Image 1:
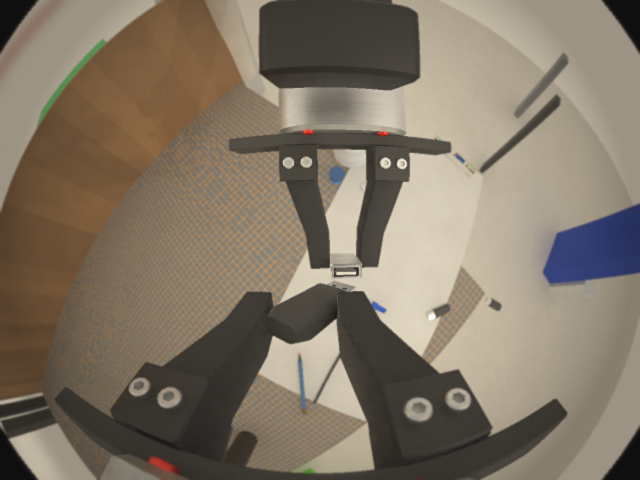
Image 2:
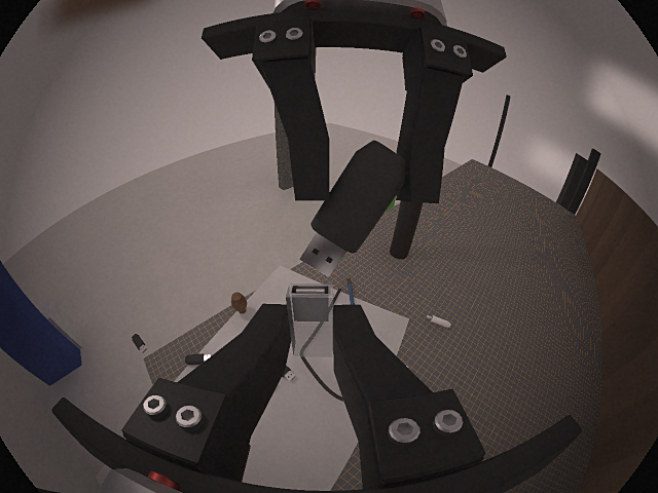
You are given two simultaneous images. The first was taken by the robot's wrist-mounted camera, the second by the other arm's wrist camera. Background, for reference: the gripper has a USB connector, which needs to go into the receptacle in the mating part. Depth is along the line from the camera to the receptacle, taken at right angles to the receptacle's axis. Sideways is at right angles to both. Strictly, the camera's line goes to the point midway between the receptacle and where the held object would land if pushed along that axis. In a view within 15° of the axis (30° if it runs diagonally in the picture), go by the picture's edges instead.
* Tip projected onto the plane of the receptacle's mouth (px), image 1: (343, 284)
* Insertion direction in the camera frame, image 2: [0.00, 0.92, 0.39]
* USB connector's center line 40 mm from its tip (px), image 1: (290, 323)
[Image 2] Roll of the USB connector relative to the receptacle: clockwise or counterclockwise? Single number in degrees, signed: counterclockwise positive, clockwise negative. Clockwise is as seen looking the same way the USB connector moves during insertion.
-7
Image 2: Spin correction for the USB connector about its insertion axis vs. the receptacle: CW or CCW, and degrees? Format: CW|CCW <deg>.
CCW 7
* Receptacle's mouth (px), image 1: (346, 271)
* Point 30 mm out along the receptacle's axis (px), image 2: (306, 200)
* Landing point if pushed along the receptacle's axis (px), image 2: (315, 280)
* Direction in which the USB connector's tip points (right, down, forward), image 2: [-0.52, 0.79, 0.31]
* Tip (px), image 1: (344, 287)
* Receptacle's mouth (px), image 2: (310, 289)
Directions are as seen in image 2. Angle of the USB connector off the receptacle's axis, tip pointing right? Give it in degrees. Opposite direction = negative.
-32
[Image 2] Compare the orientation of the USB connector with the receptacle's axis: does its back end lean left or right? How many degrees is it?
Right, 32°
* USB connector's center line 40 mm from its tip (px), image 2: (381, 165)
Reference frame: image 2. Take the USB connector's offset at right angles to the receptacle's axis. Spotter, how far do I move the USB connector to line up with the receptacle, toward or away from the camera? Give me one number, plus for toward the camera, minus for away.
+6 mm
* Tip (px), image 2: (314, 266)
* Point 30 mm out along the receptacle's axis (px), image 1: (355, 292)
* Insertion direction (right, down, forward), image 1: [0.00, -0.11, 0.99]
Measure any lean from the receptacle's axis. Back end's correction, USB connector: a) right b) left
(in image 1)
a
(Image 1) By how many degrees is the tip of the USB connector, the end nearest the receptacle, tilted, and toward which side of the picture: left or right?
30° to the right
